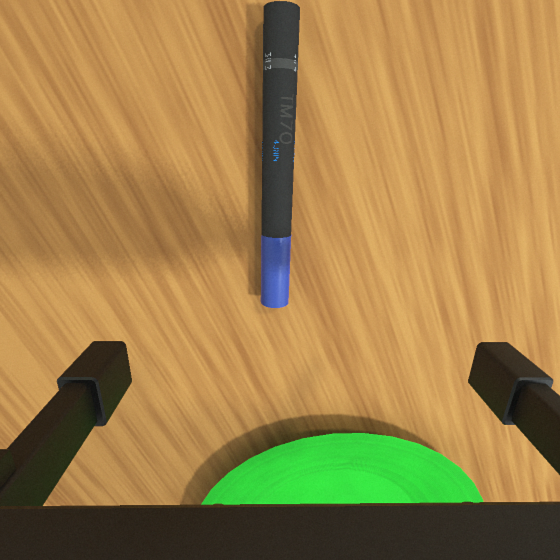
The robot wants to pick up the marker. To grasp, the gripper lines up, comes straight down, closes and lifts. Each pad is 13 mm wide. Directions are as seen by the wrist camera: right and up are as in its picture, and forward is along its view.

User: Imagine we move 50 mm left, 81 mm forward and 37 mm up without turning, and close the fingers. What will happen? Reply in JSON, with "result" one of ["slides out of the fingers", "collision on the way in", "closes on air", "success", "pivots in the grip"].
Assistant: {"result": "success"}
